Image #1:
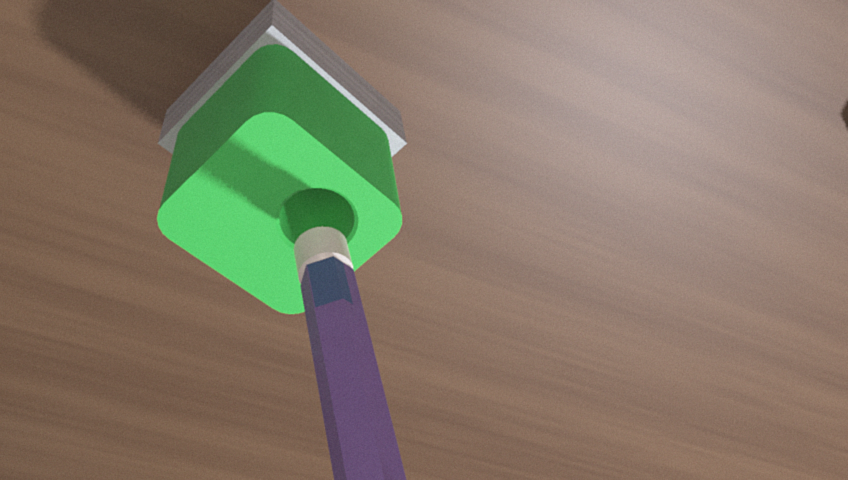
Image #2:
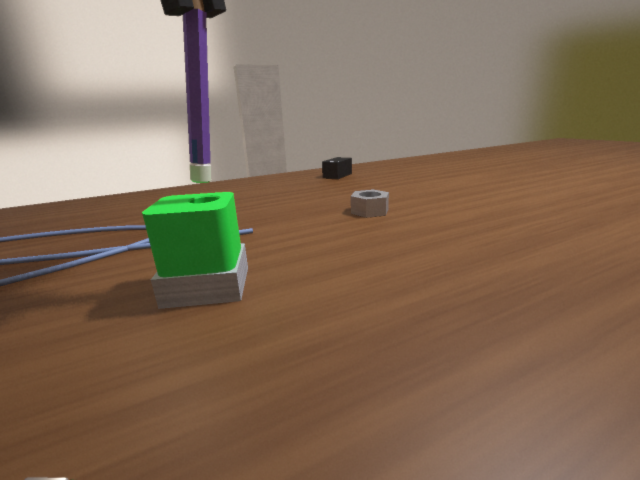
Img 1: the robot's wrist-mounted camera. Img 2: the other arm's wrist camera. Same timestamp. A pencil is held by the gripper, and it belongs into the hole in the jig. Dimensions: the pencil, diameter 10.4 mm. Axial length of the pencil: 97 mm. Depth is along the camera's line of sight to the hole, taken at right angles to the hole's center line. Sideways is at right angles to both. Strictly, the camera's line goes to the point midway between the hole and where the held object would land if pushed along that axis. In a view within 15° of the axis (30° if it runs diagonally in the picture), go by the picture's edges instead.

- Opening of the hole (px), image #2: (204, 199)
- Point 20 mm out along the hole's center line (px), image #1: (318, 281)
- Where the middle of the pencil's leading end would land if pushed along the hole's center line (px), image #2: (203, 198)
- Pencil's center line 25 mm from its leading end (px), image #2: (198, 131)
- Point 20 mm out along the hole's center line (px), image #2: (197, 160)
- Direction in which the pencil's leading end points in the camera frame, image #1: [-0.23, -0.62, 0.75]
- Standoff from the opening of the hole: 9 mm
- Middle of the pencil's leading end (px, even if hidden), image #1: (319, 244)
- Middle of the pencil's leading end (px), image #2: (200, 181)
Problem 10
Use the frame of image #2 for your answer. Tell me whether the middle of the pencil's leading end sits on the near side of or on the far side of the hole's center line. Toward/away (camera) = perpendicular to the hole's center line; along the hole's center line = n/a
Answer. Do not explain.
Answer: Far side
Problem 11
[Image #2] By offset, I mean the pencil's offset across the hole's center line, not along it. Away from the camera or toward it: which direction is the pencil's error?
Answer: Away from the camera.
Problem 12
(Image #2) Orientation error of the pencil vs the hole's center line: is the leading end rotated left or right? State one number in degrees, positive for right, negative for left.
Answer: -8
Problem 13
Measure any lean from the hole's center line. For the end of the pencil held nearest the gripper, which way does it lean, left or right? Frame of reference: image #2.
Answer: right
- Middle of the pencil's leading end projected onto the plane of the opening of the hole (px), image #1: (319, 218)
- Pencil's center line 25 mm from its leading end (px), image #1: (339, 335)
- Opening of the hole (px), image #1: (317, 221)
